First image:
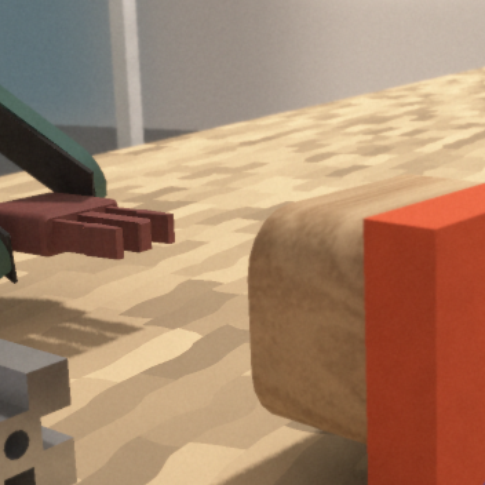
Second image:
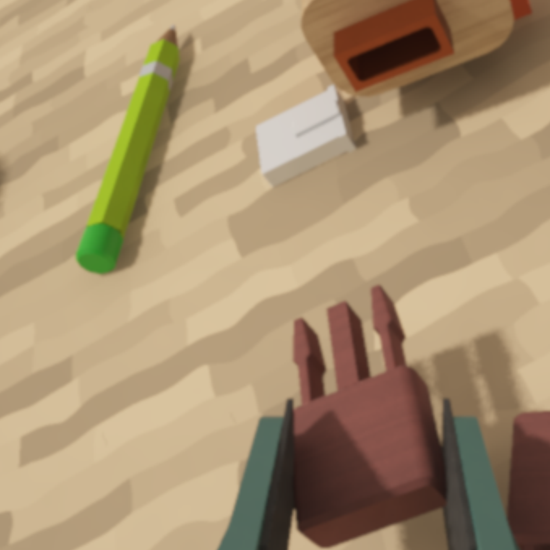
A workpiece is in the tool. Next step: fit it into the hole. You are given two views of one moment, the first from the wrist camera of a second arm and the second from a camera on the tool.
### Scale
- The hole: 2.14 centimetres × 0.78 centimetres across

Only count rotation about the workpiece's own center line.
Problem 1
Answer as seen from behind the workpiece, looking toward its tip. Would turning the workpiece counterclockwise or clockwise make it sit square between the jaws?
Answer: Clockwise
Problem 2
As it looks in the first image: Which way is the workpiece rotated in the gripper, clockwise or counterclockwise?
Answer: Clockwise
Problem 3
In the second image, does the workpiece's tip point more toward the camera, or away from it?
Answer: Away
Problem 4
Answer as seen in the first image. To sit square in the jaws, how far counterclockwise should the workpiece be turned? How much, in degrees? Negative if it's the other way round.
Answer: 26
